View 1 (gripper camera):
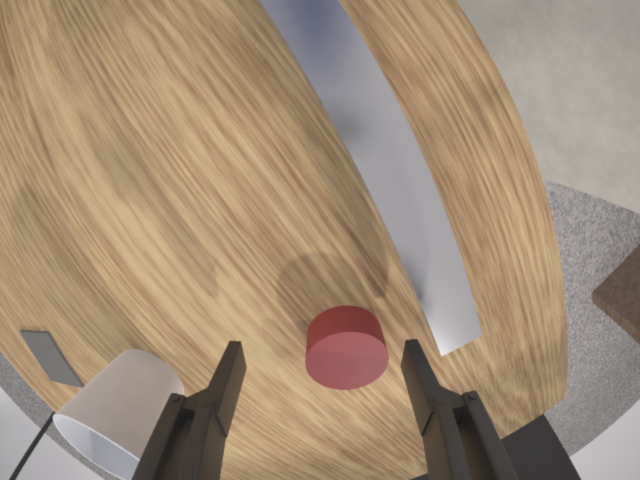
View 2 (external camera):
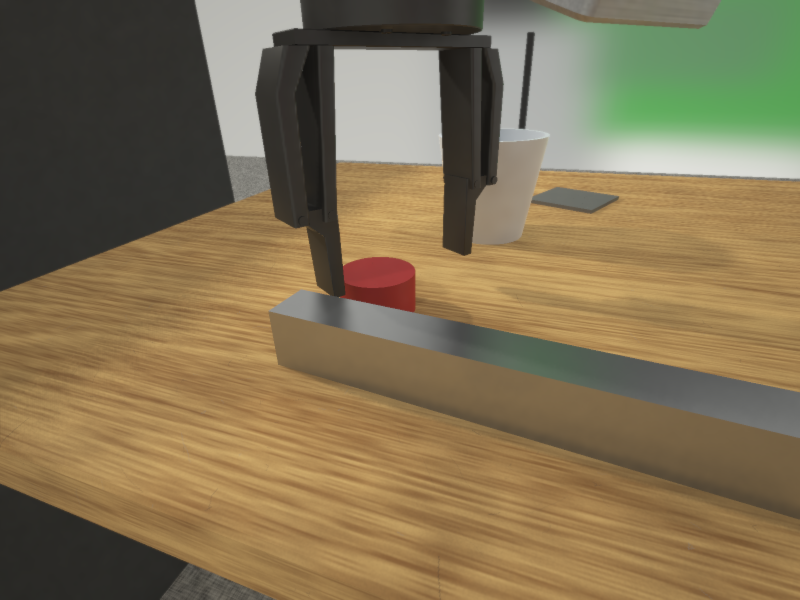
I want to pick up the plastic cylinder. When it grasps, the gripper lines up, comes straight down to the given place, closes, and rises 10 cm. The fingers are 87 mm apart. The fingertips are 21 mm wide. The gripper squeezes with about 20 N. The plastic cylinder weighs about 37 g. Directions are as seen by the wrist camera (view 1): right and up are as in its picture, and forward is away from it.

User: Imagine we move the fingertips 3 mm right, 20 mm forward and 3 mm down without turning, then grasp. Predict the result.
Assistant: It's held firmly, and lifts cleanly.

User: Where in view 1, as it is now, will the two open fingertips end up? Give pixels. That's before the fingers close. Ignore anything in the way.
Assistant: [256, 347] and [398, 345]

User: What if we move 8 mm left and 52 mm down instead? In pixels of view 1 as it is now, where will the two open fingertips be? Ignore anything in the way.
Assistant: [238, 428] and [381, 430]
